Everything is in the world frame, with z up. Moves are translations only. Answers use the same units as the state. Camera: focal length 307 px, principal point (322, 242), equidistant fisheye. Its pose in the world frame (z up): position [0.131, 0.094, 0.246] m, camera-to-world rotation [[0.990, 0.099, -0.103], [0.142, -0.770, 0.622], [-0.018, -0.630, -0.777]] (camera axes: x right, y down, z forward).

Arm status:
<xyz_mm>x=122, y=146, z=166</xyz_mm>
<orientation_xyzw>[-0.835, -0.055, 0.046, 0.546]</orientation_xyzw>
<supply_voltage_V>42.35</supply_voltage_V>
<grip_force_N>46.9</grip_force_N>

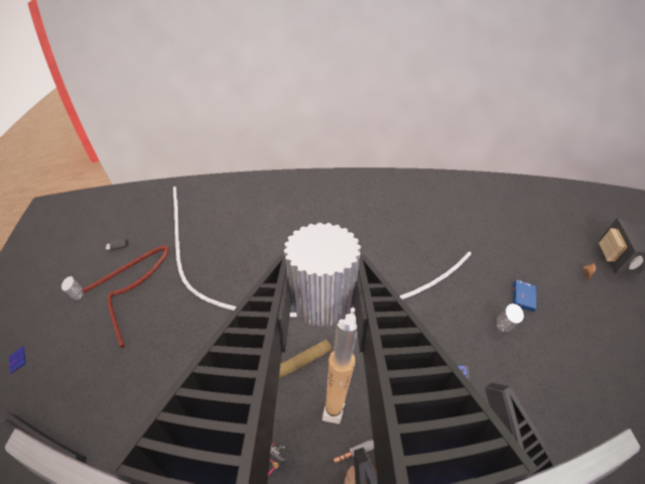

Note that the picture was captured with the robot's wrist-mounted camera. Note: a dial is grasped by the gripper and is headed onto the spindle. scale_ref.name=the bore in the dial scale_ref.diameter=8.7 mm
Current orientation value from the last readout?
[-0.835, -0.055, 0.046, 0.546]
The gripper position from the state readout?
x=122, y=146, z=166
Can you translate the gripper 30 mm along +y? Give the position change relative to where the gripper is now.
x=0, y=30, z=0
